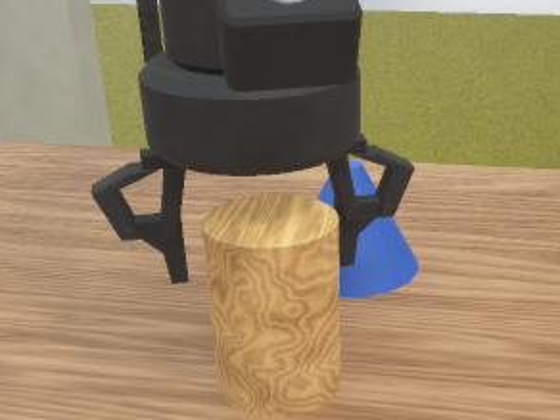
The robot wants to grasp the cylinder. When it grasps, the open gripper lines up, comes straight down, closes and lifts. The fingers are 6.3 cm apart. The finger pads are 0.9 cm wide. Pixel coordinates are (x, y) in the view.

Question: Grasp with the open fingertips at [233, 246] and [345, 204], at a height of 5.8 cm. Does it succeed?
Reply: No.
